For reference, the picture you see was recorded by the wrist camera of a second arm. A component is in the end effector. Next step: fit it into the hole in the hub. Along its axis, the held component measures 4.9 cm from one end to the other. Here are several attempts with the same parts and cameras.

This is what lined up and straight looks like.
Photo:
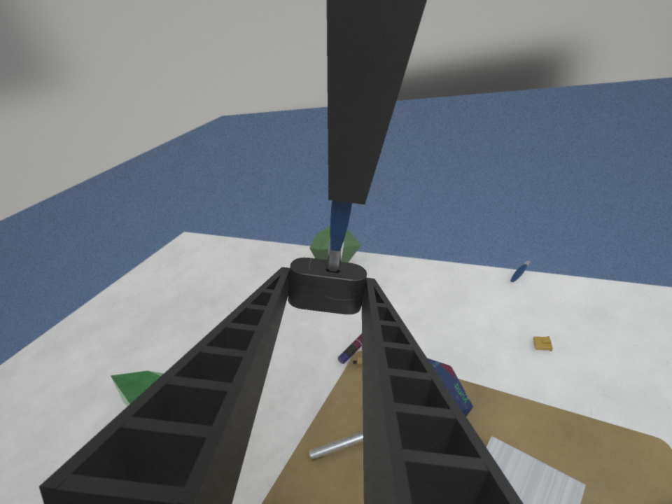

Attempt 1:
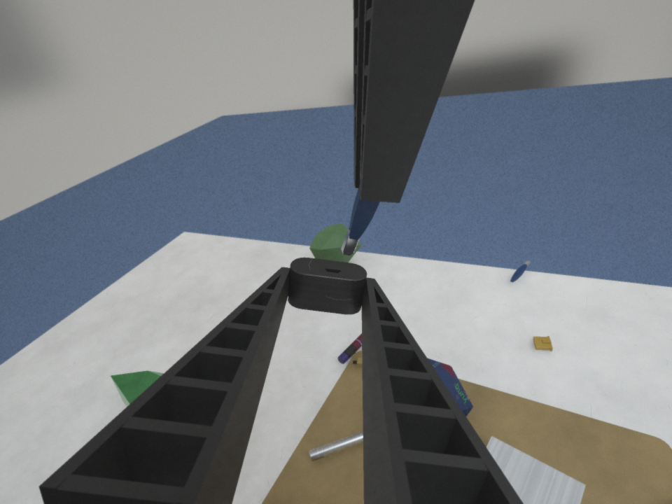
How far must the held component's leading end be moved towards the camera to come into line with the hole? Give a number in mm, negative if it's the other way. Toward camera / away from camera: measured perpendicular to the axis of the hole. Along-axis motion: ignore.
4

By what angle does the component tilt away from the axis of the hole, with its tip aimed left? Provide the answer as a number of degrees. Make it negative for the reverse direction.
9

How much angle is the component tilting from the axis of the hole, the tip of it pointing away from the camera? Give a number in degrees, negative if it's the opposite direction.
16
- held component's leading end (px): (346,254)
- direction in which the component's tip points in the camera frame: [-0.24, 0.70, 0.68]
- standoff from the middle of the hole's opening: 6 mm

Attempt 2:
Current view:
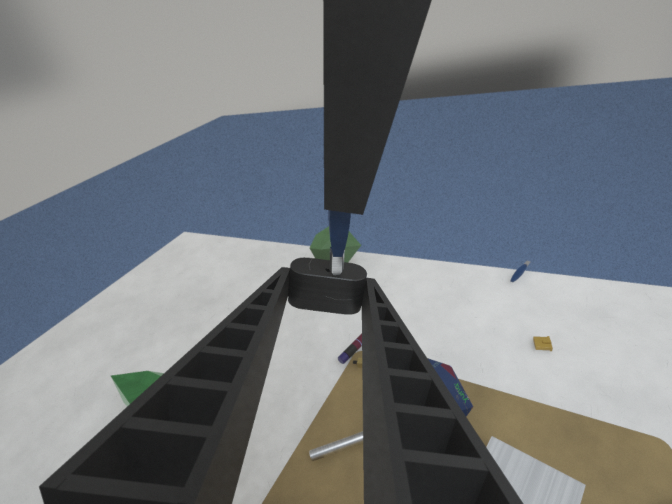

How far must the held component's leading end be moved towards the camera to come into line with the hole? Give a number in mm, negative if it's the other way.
-3

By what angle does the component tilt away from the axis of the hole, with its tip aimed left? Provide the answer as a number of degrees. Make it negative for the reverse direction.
-4

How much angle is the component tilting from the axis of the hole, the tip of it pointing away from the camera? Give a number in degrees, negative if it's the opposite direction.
9
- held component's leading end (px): (336,274)
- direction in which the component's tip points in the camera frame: [-0.03, 0.81, 0.59]
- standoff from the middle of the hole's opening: 0 mm

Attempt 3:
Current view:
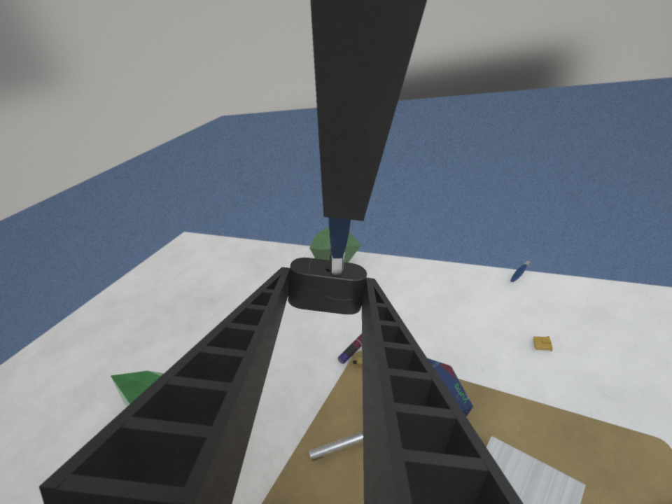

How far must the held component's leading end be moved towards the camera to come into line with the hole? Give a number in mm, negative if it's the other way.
-3

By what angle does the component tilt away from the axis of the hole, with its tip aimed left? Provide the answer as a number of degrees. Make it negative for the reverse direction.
-4

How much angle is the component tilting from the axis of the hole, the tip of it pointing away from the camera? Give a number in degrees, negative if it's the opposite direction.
15
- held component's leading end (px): (336,274)
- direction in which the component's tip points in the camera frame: [-0.04, 0.75, 0.66]
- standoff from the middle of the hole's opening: 0 mm

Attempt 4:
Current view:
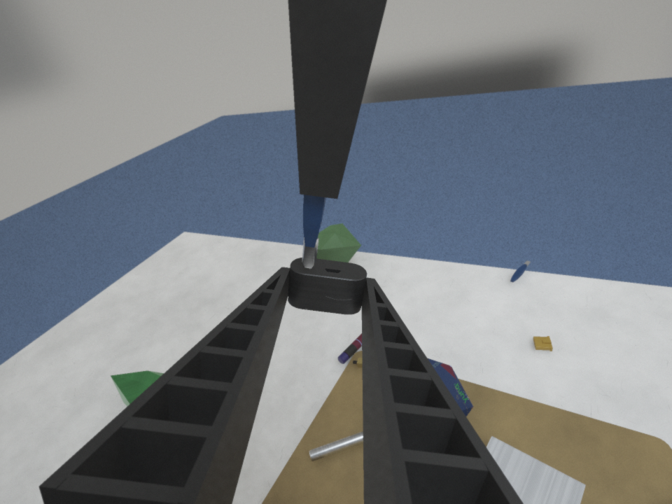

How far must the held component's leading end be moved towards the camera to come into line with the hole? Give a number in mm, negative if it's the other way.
-3

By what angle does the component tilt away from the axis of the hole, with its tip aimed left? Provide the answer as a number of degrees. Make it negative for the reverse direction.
0

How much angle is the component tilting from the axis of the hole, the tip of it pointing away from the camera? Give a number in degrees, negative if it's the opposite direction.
0
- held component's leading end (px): (308,267)
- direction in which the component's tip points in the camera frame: [-0.12, 0.88, 0.45]
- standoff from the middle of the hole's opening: 2 mm

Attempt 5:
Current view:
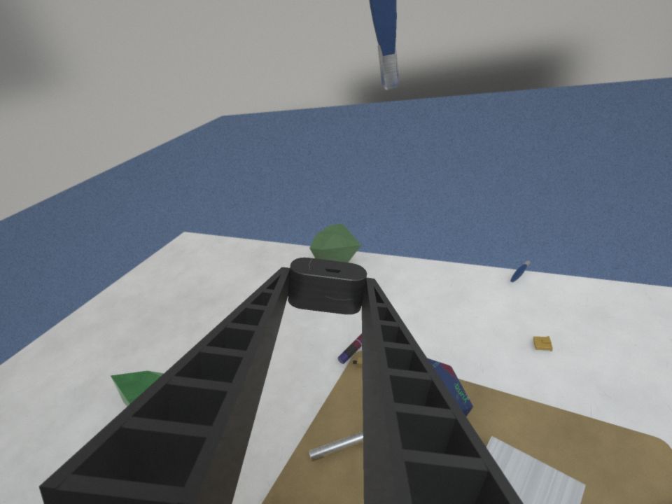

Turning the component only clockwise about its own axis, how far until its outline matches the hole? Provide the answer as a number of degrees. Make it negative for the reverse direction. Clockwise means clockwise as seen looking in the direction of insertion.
6

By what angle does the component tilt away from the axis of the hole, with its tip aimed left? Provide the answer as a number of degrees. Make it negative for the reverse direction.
-16

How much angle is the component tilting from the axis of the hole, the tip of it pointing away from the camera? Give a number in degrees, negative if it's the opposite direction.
2
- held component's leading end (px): (391,88)
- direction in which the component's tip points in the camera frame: [0.17, 0.87, 0.45]
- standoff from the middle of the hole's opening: 66 mm

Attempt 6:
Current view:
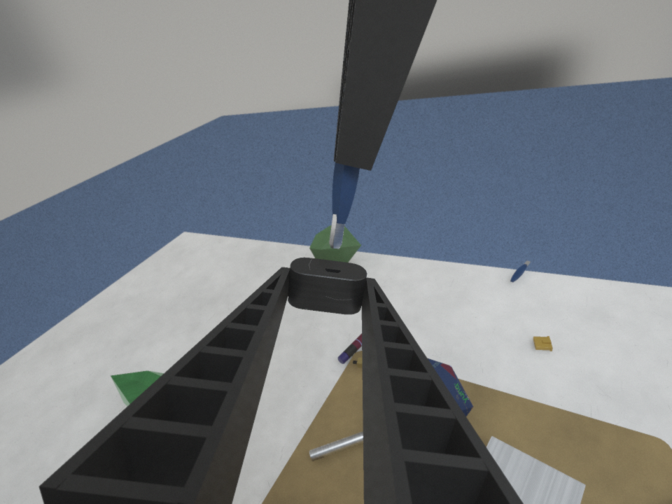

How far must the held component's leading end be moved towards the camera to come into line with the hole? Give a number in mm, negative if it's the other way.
-2

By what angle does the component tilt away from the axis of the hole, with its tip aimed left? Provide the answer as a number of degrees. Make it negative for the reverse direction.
1

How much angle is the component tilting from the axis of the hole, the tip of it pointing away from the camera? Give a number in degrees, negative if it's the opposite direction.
-19
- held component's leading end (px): (335,248)
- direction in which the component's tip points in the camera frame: [-0.14, 0.98, 0.13]
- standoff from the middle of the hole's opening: 11 mm
